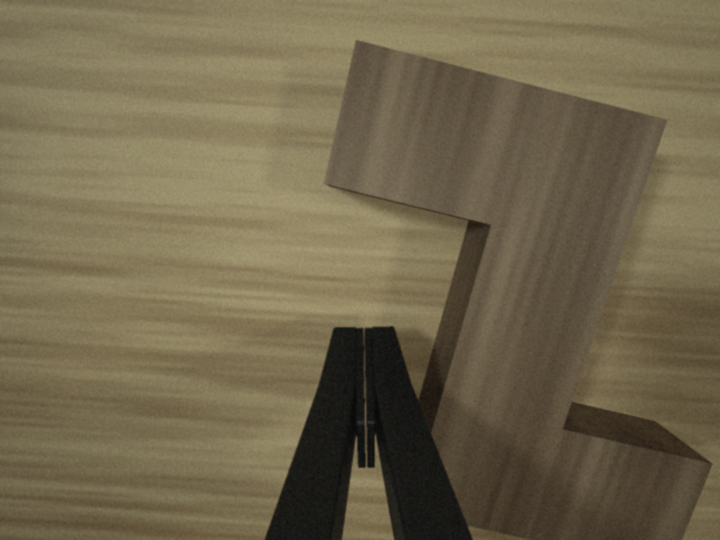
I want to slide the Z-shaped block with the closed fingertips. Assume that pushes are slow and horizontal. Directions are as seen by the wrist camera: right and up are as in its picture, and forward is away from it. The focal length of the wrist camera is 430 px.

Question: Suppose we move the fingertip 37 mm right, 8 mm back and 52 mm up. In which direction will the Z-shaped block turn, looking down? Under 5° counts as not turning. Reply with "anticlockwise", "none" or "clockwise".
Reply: clockwise
